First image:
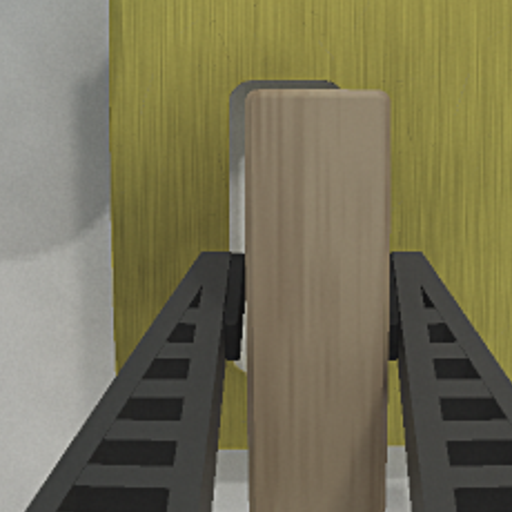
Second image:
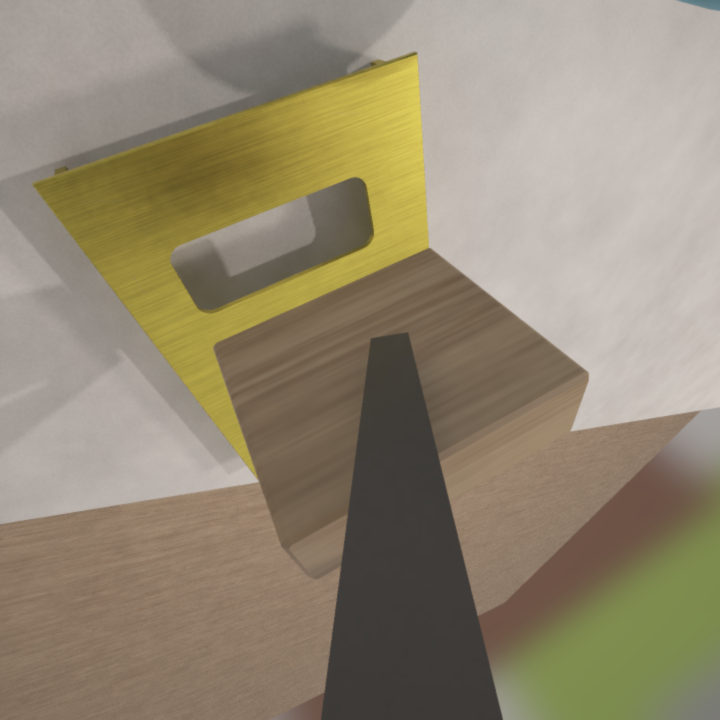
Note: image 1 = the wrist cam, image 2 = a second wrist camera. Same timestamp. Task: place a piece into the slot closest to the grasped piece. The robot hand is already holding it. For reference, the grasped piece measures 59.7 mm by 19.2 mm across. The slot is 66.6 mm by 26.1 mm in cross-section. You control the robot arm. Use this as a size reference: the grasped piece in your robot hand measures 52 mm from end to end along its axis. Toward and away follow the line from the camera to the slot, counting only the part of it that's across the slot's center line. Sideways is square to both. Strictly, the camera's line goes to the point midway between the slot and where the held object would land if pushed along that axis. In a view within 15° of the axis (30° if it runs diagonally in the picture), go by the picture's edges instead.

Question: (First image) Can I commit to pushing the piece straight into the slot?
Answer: Yes. It's lined up and straight, so push it straight in.

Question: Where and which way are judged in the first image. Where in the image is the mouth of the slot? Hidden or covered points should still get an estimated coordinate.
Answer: [287, 229]

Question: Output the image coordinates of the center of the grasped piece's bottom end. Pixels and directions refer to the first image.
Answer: [298, 258]

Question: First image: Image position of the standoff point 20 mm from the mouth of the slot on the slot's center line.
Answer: [292, 241]

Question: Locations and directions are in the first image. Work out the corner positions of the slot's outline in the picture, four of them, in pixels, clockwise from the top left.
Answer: [228, 80], [346, 80], [345, 373], [231, 375]

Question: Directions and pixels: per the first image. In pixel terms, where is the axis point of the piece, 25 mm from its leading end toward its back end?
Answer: [306, 281]

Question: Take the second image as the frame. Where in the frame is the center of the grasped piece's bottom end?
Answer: [334, 320]

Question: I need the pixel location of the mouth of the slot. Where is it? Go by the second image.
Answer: [282, 247]

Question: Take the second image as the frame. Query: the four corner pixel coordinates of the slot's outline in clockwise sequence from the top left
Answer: [163, 252], [364, 172], [376, 243], [203, 318]

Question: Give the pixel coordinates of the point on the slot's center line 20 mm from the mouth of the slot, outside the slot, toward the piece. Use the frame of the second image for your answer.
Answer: [303, 275]

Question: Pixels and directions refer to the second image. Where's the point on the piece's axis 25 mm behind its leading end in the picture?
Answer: [379, 382]

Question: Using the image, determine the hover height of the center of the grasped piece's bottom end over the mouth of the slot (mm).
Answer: 44

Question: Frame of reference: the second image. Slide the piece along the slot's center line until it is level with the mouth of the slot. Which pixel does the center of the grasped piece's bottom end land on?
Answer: [281, 247]

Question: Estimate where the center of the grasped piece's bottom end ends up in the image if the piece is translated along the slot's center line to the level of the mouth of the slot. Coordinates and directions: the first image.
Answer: [287, 230]
